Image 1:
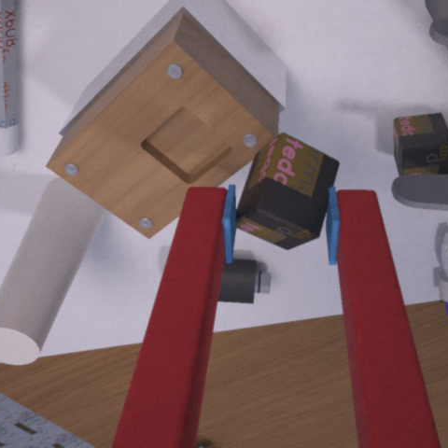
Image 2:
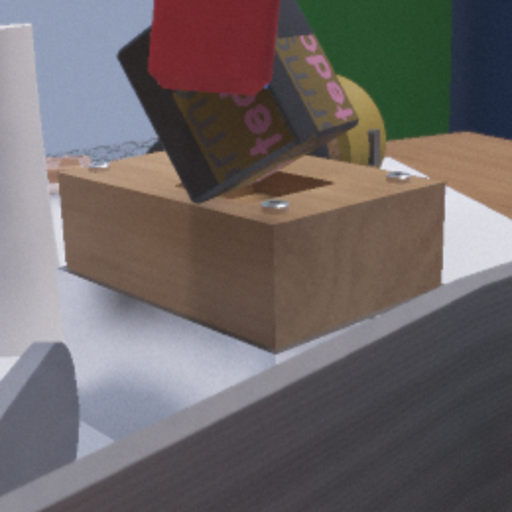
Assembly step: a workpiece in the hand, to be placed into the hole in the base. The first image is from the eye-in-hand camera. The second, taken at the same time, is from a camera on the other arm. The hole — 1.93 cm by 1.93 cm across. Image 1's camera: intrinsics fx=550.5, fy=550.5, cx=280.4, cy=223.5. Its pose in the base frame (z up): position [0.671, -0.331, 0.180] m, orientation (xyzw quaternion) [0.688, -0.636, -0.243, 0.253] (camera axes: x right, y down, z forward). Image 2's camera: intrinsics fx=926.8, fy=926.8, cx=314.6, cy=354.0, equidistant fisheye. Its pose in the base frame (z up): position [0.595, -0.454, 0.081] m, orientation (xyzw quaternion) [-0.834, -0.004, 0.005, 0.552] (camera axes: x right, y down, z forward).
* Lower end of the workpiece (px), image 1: (296, 157)
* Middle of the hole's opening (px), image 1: (186, 147)
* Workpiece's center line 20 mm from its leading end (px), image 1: (275, 224)
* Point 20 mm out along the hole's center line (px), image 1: (175, 190)
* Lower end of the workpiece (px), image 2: (279, 163)
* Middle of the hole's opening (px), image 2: (254, 183)
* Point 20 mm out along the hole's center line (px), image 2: (251, 59)
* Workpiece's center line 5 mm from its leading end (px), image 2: (261, 128)
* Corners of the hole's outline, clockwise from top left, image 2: (170, 185), (258, 167), (339, 183), (249, 203)
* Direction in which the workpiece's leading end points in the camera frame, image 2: [0.46, 0.88, 0.12]
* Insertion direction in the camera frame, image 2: [0.00, 0.92, 0.39]
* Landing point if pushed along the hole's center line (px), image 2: (280, 234)
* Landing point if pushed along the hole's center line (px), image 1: (296, 138)
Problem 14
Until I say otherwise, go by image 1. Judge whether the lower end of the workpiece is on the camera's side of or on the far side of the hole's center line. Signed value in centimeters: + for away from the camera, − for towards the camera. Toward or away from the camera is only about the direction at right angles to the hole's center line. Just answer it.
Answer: -0.80
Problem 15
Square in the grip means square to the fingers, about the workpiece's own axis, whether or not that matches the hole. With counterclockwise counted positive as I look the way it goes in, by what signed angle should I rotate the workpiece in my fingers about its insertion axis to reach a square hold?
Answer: 26°
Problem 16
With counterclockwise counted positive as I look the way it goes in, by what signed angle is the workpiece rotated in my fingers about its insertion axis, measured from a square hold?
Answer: -26°
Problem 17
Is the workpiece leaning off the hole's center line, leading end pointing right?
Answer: Yes
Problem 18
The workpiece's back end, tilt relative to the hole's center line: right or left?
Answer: Left
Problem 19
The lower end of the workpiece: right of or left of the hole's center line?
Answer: Right
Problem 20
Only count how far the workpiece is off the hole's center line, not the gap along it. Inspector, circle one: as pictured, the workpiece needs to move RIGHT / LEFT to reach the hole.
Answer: Left
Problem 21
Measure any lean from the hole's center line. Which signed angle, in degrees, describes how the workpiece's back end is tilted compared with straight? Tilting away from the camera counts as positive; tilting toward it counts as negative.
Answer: +29°
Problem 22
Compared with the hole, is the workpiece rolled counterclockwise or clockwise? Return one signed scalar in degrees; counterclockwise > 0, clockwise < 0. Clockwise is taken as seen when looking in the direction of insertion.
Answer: 18
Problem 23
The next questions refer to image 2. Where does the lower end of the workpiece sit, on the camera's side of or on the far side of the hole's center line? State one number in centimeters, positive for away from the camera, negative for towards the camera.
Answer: -3.09
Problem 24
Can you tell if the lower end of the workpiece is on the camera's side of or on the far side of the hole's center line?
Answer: Camera's side
